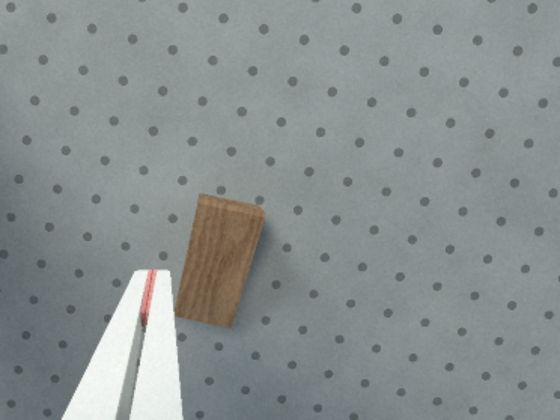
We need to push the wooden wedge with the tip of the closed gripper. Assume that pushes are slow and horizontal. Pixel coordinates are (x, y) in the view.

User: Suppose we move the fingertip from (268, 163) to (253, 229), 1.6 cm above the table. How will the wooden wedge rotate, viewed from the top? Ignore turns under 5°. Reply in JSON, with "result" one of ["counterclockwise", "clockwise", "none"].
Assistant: {"result": "clockwise"}
